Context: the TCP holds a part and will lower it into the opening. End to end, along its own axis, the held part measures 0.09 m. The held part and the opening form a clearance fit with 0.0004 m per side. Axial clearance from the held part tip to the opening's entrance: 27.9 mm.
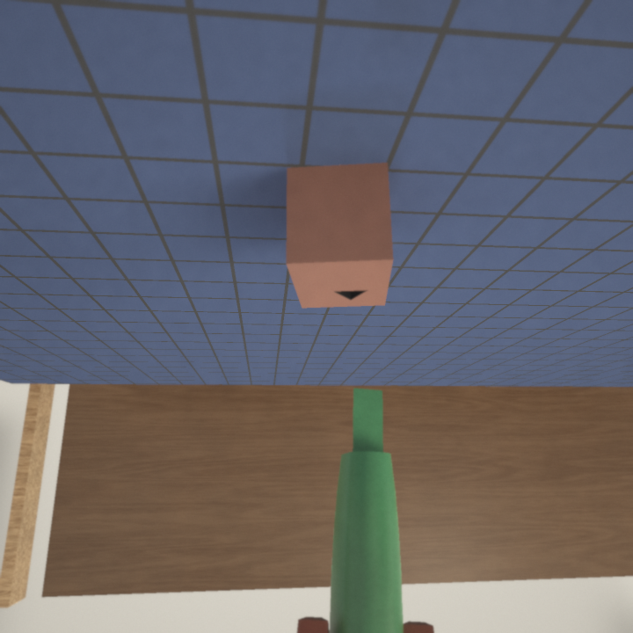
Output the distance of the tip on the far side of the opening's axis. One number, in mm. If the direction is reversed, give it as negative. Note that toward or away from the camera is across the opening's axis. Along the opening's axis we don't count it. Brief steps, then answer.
Tip at (365,390), opening at (350,294)
Gap along the axis ≈ 27.9 mm
Pushed straight in, it lands at (361,287)
Its miss has a component of 6.4 px towards the camera
Scale that way ≈ 1.2 px/mm
Offset = 6.4 / 1.2 = 5.3 mm
=> -5.3

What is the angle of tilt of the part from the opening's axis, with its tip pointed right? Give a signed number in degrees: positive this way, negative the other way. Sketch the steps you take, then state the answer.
Tip at (365,390)
50 mm back along its center line: (364,616)
If it were straight, that would be at (373,612)
The difference has a component of 9.1 px left
At about 4.52 px/mm, that's 9.1 / 4.52 = 2.0 mm
Its back end leans asin(2.0 / 50) = 2° that way, so its tip points right
=> +2

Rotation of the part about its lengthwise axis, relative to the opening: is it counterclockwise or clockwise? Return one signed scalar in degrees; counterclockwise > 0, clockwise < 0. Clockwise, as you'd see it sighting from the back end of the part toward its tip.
-17

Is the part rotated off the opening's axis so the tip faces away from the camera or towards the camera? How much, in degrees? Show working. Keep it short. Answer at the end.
Tip at (365,390)
50 mm back along its center line: (364,616)
If it were straight, that would be at (373,612)
The difference has a component of 5.1 px towards the camera
At about 1.33 px/mm, that's 5.1 / 1.33 = 3.8 mm
Its back end leans asin(3.8 / 50) = 4° that way, so its tip points away from the camera
=> Away, 4°

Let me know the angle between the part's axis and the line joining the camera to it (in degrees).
78°
